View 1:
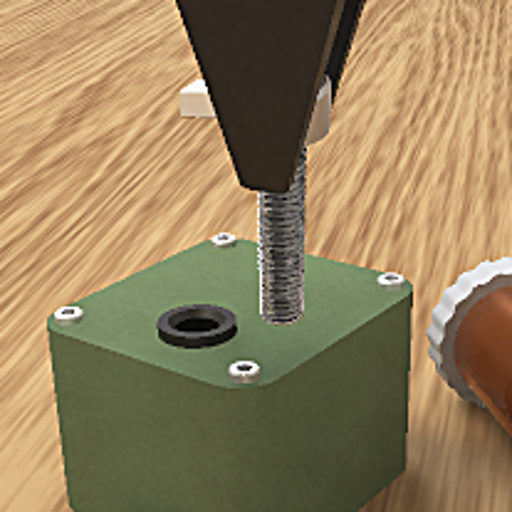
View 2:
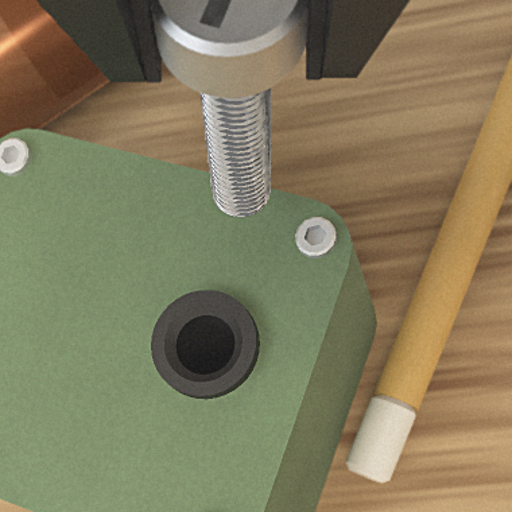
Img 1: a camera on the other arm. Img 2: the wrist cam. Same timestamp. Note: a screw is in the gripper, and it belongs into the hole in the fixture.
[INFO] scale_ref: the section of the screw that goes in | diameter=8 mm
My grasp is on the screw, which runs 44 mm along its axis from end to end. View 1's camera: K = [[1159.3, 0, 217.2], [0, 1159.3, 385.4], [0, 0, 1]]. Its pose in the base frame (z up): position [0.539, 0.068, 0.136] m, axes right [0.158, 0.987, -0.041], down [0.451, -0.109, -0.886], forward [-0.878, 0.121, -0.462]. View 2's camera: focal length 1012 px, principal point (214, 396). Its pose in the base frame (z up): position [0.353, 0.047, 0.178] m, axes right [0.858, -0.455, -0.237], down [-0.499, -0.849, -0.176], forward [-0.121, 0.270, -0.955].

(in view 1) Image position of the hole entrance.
(196, 320)
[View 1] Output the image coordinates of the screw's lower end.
(281, 313)
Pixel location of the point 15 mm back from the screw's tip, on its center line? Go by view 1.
(281, 241)
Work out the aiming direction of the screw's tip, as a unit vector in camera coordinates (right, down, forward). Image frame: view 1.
[0.03, 0.78, 0.63]
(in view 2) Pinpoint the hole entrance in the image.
(202, 342)
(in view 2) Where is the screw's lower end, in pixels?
(241, 191)
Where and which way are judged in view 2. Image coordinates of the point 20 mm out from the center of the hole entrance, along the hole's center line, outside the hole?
(161, 304)
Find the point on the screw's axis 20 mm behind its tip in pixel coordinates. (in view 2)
(237, 114)
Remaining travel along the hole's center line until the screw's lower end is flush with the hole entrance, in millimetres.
6.5 mm
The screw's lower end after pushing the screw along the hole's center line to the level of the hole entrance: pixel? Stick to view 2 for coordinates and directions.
(251, 208)
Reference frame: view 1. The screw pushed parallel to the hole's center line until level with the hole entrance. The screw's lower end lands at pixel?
(282, 346)
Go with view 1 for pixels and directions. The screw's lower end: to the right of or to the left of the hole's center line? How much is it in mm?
right, 15.7 mm
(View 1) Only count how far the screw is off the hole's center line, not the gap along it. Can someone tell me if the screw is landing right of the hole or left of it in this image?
It's landing right of it.
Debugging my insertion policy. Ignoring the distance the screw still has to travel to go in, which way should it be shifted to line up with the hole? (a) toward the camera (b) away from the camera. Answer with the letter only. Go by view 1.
b
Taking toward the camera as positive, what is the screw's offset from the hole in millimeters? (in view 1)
12.7 mm
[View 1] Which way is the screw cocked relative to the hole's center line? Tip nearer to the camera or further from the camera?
further
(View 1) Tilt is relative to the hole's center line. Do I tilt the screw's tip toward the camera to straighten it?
Yes.
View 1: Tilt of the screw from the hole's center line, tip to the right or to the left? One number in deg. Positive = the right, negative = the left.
0
